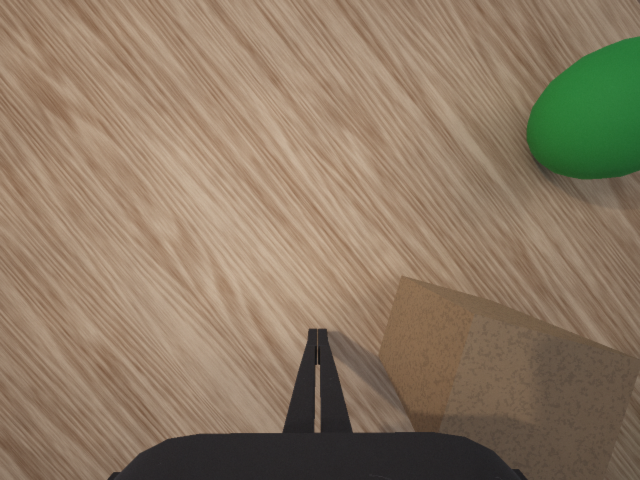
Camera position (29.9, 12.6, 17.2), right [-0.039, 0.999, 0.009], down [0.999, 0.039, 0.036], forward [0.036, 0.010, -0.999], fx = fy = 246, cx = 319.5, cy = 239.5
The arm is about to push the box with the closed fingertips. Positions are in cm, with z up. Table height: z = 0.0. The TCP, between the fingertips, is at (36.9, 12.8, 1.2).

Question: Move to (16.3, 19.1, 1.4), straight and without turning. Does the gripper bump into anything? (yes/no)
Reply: no
